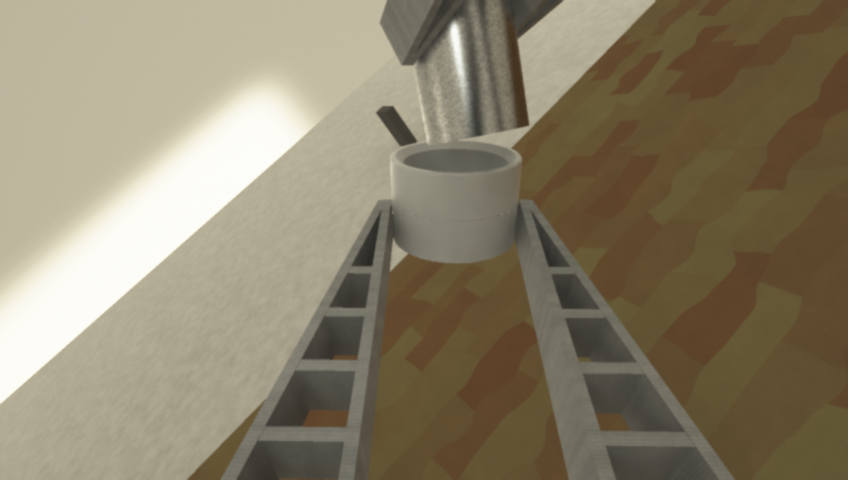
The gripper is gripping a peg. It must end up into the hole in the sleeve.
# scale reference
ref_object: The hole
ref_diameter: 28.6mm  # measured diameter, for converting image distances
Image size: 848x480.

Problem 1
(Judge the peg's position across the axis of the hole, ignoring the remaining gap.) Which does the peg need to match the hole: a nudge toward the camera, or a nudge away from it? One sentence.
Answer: It needs a nudge away from the camera.

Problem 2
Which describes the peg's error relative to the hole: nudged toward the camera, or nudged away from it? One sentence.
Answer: It's nudged toward the camera.

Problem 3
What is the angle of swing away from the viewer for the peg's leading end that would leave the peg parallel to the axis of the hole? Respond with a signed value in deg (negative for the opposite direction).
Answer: 12

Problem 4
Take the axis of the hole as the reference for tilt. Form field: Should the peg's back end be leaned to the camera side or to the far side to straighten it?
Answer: The back end should be leaned 12° to the camera side.

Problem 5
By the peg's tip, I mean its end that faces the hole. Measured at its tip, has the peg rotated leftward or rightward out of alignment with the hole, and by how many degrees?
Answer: Rightward, 12°

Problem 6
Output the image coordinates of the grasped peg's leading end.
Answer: (477, 135)

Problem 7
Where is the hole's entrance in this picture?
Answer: (455, 154)

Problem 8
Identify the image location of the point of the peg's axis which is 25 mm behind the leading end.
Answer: (460, 32)

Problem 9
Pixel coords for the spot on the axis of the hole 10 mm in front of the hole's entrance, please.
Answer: (456, 116)

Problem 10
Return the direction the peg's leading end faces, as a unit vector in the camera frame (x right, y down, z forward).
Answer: [0.19, 0.96, 0.21]

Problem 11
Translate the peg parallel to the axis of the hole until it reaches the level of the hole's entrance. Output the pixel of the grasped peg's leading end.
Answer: (476, 159)
